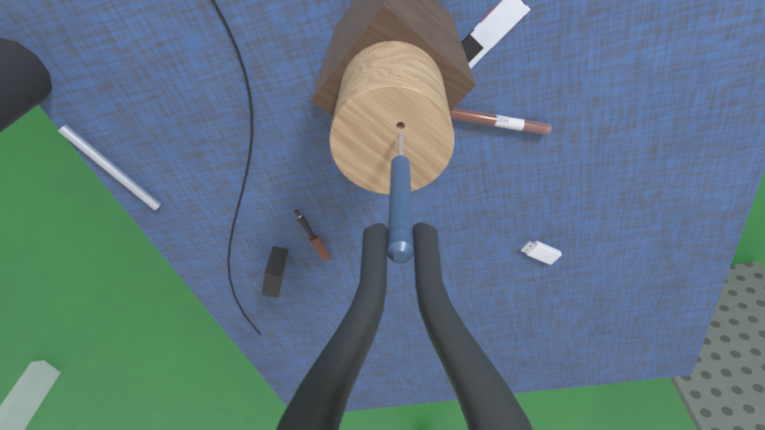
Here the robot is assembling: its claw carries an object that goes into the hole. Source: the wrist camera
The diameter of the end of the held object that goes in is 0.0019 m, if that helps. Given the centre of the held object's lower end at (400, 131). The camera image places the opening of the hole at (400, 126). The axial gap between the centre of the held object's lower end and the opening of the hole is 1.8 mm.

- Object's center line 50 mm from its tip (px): (400, 188)
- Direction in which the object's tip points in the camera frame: [0.04, -0.51, 0.86]
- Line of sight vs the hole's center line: 28.4°
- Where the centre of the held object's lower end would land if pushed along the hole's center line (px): (400, 129)

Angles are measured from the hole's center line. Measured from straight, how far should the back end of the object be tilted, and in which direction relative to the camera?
9.2°, away from the camera

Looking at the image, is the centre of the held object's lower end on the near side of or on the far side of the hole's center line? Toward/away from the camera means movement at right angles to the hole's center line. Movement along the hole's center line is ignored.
Far side

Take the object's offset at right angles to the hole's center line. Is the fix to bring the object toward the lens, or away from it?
Toward the lens, 2 mm.
